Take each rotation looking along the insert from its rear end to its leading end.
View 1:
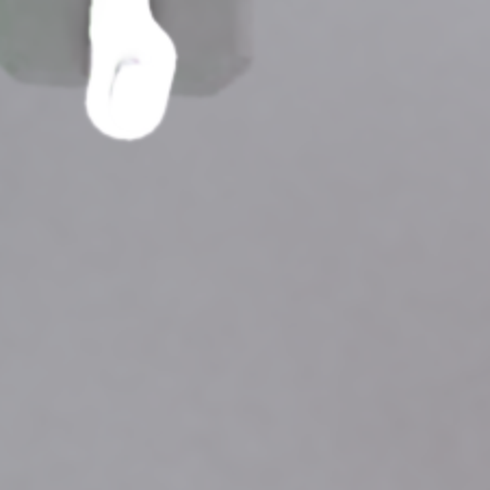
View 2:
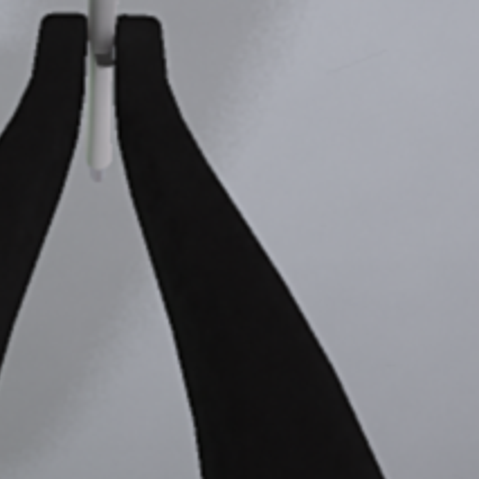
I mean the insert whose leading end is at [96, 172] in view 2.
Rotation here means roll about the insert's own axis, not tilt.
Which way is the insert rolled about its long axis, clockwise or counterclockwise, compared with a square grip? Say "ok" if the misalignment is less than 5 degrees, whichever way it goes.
counterclockwise
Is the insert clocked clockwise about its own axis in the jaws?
no
